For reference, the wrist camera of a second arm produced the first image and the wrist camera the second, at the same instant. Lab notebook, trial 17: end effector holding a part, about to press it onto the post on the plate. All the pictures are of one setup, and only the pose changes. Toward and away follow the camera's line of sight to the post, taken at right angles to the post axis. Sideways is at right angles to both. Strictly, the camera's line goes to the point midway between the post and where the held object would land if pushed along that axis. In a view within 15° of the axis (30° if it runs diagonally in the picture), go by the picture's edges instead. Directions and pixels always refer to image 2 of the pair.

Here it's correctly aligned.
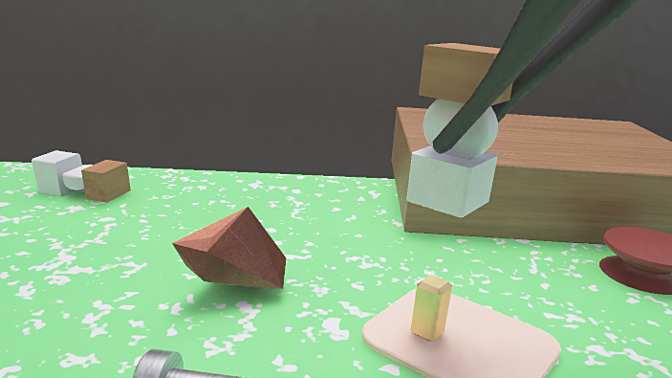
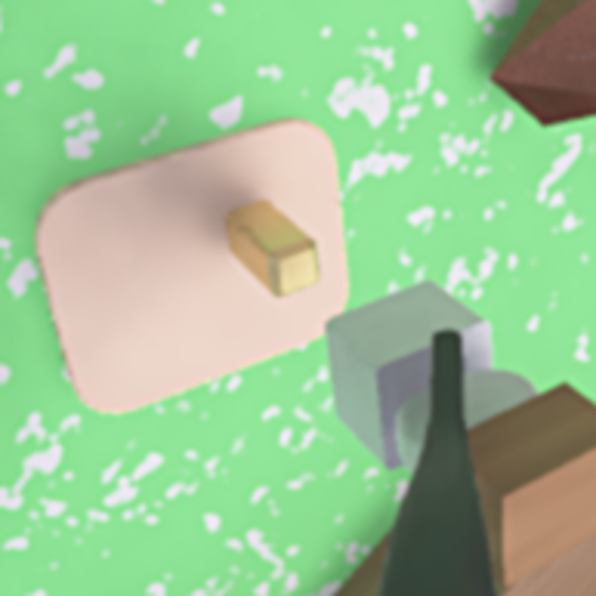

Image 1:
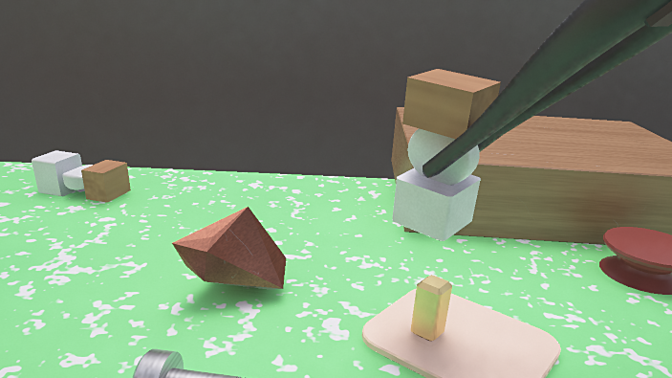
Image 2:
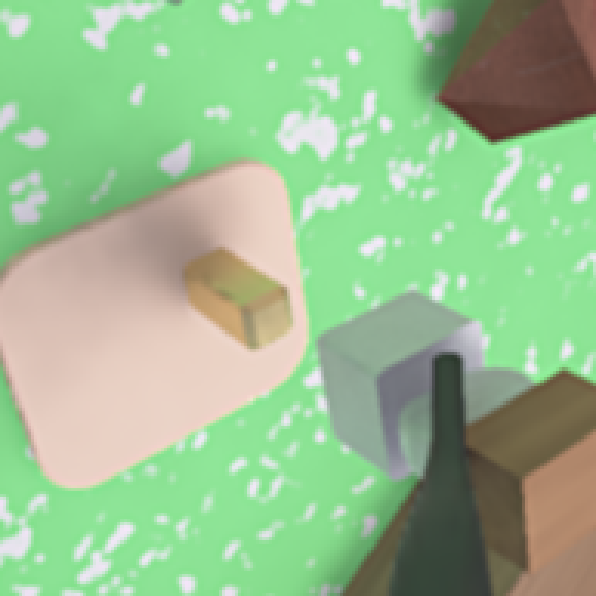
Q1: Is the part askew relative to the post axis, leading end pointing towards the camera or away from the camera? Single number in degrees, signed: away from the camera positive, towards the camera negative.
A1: 5
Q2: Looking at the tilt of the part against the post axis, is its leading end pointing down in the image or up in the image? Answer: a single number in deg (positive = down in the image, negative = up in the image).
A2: 0
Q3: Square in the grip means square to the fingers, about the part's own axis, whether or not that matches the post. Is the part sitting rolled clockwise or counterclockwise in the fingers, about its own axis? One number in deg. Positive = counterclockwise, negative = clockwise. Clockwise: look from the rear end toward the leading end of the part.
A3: 0
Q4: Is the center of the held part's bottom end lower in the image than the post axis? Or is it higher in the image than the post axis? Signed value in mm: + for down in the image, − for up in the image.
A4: -3
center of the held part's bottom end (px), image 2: (374,363)
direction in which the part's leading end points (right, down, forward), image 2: [-0.65, -0.22, 0.73]

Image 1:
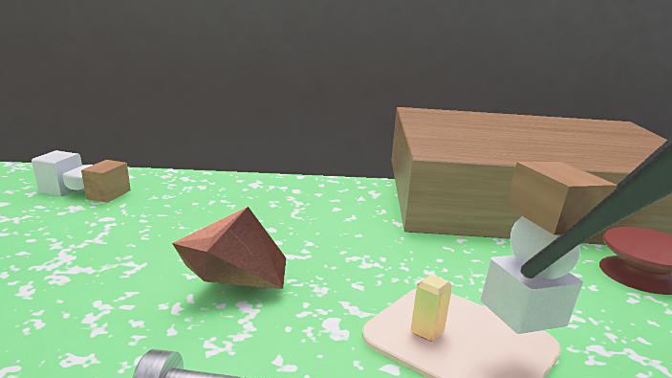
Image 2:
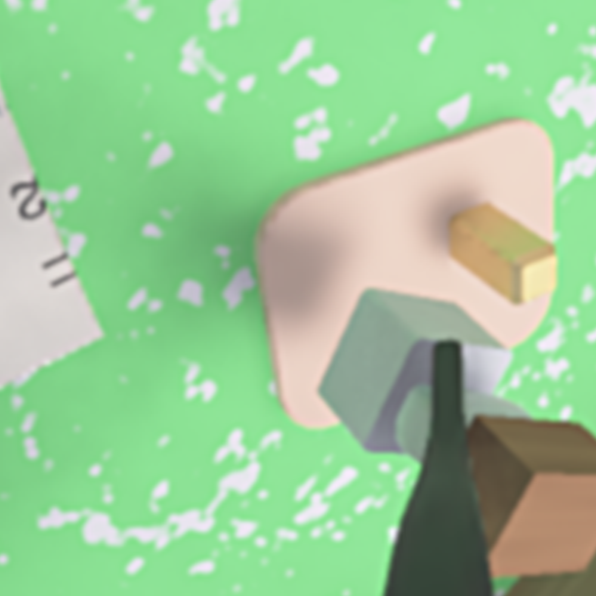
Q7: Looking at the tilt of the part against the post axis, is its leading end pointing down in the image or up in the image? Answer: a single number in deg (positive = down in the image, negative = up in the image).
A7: -3
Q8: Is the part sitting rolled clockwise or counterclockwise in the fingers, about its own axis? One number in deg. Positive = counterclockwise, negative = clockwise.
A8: -31
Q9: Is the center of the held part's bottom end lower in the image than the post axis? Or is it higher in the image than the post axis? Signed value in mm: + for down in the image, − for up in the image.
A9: 24
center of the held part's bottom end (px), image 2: (387,347)
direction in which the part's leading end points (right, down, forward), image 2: [-0.54, -0.39, 0.75]

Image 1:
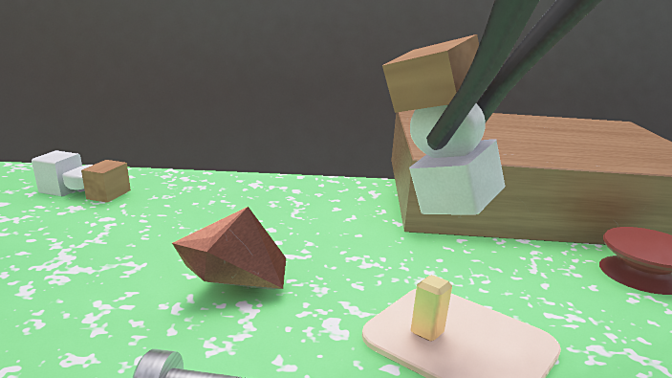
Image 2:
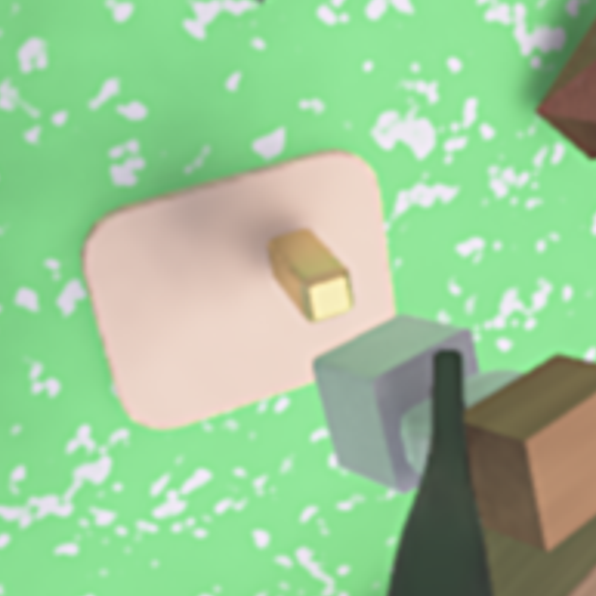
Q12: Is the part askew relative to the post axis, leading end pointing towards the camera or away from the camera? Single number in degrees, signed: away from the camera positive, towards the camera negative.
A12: 3
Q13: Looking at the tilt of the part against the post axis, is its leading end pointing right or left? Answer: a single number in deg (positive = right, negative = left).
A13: -21
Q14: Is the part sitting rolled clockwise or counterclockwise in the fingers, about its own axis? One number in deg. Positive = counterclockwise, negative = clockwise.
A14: -2
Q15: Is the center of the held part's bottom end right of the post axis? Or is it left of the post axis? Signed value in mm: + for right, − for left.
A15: -5
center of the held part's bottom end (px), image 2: (372,390)
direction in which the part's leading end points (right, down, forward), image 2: [-0.67, -0.04, 0.74]

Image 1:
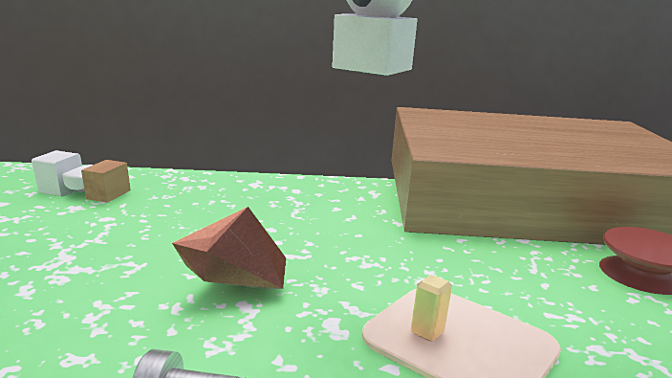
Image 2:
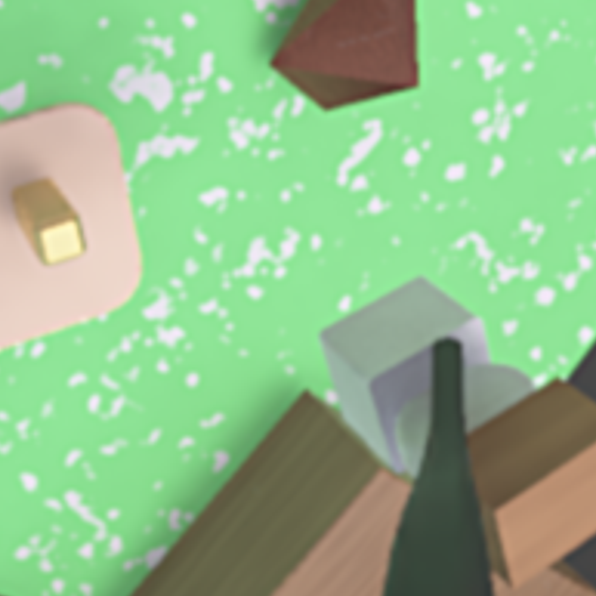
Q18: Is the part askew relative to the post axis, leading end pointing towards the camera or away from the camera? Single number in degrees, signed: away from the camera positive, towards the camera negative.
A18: 0
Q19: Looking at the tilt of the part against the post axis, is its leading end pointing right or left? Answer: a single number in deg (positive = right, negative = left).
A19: 0
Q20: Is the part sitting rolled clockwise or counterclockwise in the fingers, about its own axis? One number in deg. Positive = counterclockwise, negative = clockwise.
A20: 9
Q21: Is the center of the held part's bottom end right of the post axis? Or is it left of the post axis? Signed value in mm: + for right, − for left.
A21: 30
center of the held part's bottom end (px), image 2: (383,349)
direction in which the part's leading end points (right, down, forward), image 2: [-0.56, -0.33, 0.76]

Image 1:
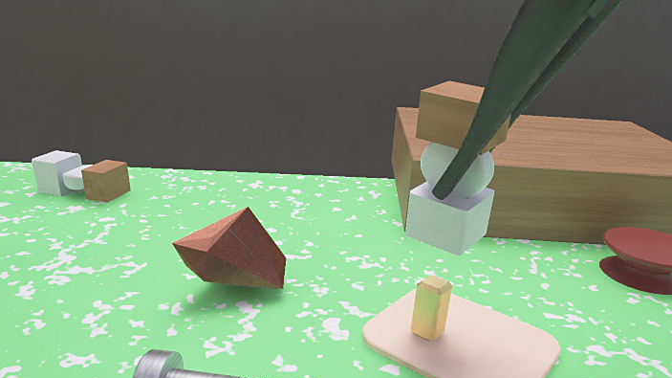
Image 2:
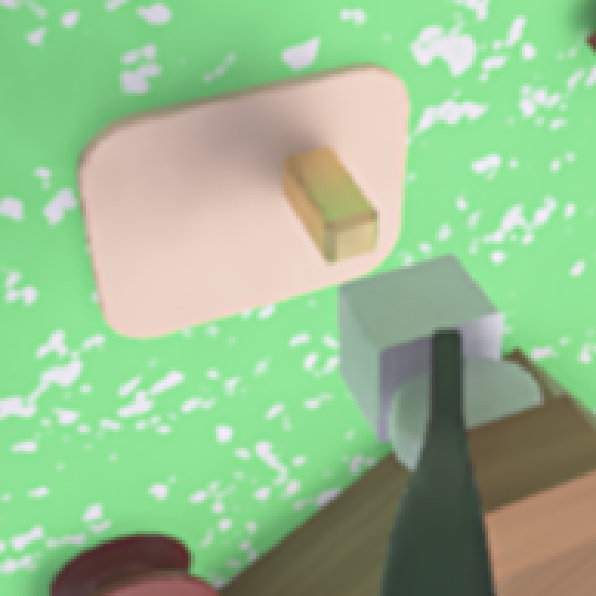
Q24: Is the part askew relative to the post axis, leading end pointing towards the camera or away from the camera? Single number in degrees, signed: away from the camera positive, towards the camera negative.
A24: 5
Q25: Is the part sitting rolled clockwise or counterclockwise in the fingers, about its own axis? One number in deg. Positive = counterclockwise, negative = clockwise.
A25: -1
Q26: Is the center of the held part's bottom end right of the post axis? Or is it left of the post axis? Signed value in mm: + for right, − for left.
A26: -1
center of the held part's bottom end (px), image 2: (396,315)
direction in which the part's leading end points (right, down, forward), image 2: [-0.45, -0.50, 0.74]
